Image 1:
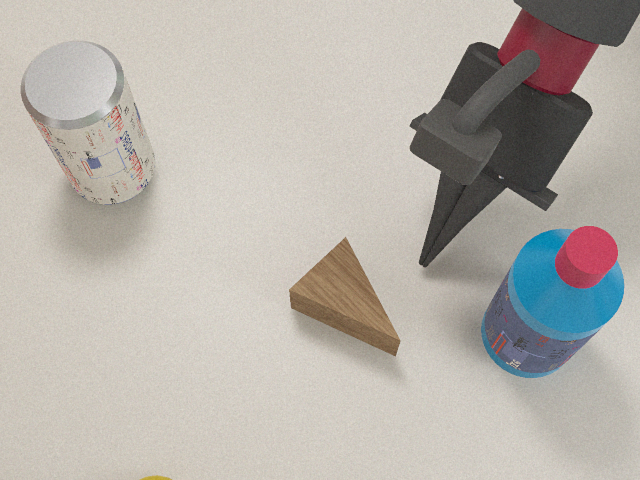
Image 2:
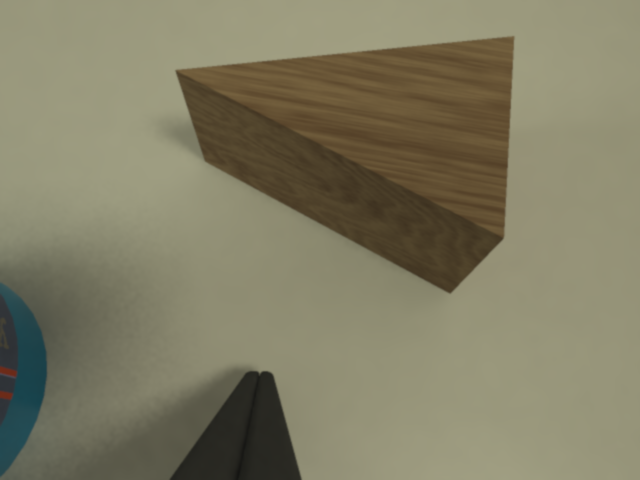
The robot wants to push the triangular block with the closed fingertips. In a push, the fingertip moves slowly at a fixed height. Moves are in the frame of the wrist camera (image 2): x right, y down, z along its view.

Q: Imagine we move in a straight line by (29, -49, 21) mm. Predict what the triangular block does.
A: It slides along with almost no turn.

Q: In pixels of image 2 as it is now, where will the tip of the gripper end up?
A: (370, 183)

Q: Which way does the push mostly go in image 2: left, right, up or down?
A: up

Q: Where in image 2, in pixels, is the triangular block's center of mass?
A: (382, 156)

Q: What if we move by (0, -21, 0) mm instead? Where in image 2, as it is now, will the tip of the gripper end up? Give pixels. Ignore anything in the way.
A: (259, 291)

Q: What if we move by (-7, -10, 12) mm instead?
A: (236, 328)

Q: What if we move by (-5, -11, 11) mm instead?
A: (246, 323)

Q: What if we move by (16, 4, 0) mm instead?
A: (326, 394)
